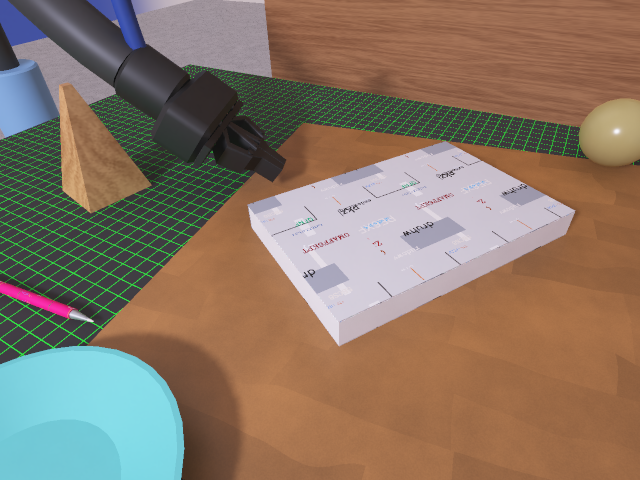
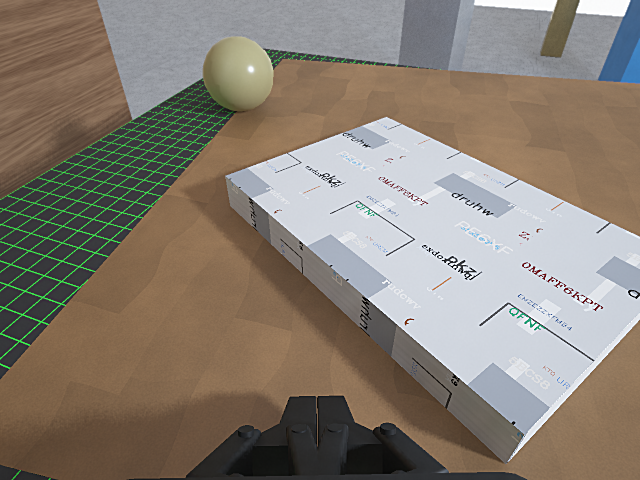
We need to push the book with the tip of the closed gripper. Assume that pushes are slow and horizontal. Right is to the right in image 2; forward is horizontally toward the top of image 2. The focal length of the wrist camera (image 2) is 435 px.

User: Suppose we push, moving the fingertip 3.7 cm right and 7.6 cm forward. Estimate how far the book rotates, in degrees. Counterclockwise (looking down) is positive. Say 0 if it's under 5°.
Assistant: 0

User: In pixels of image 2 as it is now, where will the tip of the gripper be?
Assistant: (393, 271)
